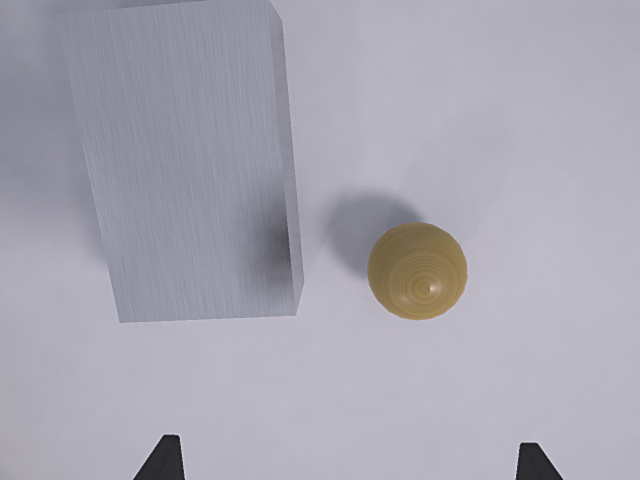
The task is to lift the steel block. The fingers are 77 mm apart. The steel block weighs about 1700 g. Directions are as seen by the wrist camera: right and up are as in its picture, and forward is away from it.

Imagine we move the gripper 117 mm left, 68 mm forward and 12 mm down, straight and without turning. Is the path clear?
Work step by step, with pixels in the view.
Path of the gripper's tip: [345, 462] to [33, 402]
Height above the table: 88 mm to 32 mm
Nothing is in the way.
Answer: Yes
